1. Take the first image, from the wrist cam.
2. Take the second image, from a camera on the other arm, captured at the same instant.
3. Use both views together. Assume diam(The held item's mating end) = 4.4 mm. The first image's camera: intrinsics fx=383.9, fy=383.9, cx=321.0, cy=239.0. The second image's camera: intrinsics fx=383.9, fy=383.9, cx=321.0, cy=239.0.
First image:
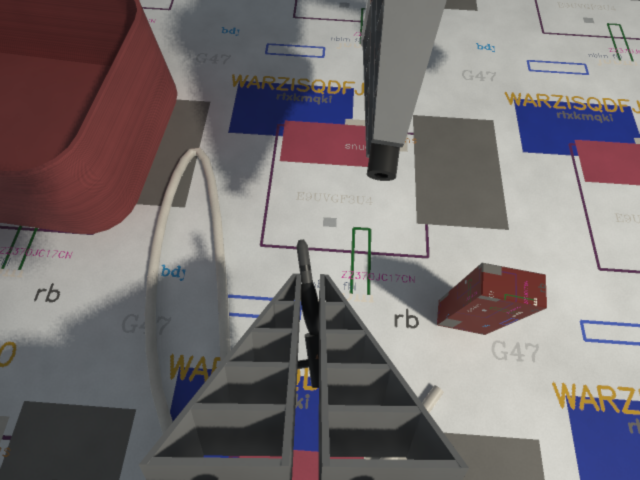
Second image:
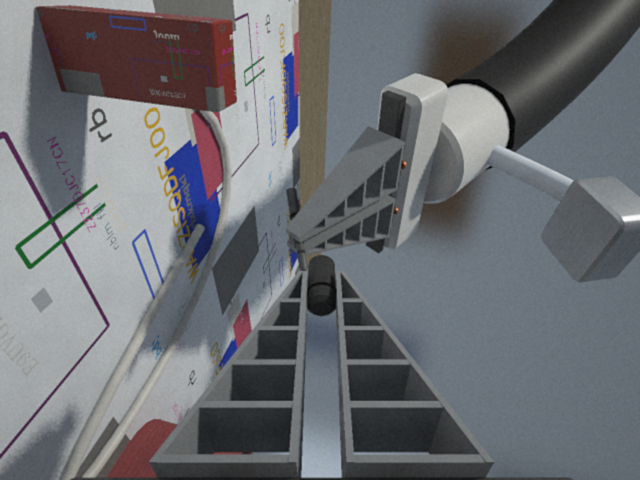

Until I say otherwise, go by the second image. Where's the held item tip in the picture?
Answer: (303, 270)
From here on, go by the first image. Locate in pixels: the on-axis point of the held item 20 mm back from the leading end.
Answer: (308, 292)
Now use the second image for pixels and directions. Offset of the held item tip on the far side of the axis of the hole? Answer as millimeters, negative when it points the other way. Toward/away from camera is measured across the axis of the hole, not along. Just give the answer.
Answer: 25.6
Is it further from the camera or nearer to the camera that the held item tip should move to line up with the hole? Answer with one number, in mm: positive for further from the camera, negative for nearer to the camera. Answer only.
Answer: -25.6
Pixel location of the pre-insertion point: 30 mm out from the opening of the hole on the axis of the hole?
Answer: (321, 224)
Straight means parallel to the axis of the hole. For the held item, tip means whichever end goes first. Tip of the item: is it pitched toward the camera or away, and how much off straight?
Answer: Away, 17°
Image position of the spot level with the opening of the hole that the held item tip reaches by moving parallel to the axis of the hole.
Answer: (301, 309)
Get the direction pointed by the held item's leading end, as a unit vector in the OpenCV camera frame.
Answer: [0.16, 0.79, -0.59]
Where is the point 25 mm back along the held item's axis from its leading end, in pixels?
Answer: (297, 231)
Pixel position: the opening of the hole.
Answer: (321, 265)
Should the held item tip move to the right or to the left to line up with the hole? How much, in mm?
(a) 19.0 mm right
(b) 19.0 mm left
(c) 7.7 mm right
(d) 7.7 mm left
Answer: c
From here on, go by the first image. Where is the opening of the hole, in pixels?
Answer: (381, 175)
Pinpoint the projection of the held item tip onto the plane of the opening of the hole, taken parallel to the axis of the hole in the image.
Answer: (312, 173)
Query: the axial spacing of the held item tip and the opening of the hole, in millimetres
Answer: 26.3
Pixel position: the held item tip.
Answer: (301, 239)
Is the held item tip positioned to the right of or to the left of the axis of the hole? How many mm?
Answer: 25.6 mm left
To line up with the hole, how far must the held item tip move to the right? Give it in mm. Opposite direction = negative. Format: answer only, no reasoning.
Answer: 25.6
